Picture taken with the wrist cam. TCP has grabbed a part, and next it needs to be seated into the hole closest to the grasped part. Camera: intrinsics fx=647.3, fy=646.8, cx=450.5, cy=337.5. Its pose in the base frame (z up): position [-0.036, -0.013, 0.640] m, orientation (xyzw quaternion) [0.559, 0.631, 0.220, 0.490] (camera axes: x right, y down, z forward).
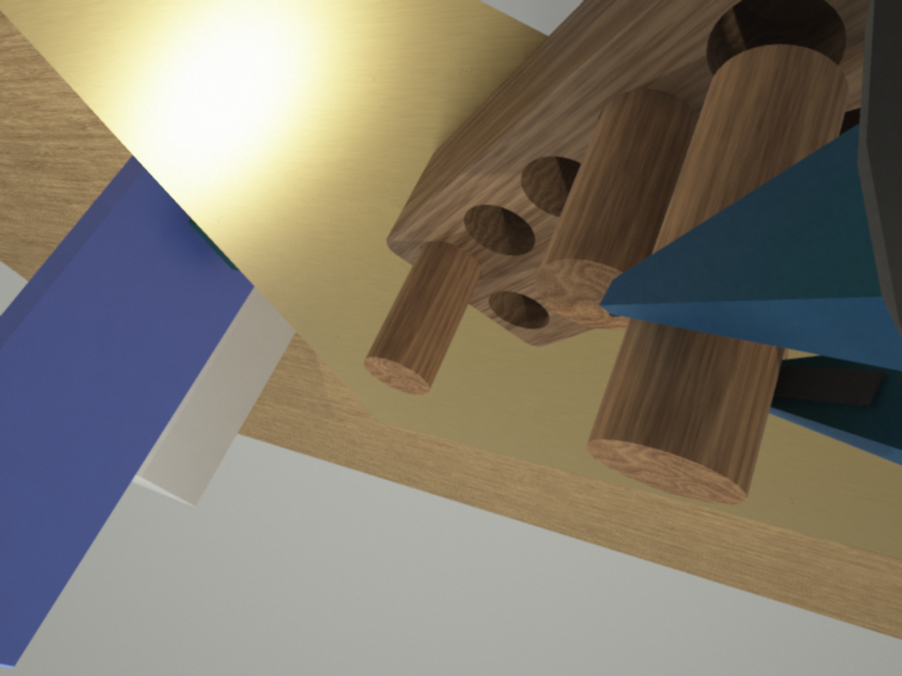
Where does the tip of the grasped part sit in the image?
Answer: x=775, y=96
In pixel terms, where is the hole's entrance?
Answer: x=772, y=50
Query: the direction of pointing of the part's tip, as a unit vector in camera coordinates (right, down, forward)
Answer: [0.38, -0.87, 0.31]
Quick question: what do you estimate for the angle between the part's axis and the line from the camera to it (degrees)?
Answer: 45°
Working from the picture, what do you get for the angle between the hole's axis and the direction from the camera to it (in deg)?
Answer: 36°
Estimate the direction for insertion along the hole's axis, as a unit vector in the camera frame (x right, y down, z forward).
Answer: [0.37, -0.83, 0.42]
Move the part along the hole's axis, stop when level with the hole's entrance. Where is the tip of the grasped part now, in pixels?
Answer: x=783, y=61
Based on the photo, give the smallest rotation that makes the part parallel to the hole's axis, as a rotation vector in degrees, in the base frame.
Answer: [-2, -7, 0]
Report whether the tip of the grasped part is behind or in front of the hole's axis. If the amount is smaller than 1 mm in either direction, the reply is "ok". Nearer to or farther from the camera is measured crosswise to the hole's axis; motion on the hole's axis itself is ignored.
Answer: behind
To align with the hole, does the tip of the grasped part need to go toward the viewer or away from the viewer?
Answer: toward
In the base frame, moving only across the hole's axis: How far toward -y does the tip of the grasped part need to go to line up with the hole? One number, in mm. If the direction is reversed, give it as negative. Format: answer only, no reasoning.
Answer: 2.7
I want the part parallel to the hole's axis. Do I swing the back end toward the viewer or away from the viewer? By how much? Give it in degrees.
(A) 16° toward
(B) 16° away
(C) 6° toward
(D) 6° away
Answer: C
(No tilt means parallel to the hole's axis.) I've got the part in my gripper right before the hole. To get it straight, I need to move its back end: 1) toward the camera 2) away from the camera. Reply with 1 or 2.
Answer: 1
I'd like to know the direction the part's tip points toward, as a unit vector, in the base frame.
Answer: [-0.12, 0.03, -0.99]
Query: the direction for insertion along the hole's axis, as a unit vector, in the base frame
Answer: [0.00, 0.00, -1.00]
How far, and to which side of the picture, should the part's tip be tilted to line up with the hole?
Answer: 2° to the left
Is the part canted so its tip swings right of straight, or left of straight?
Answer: Right
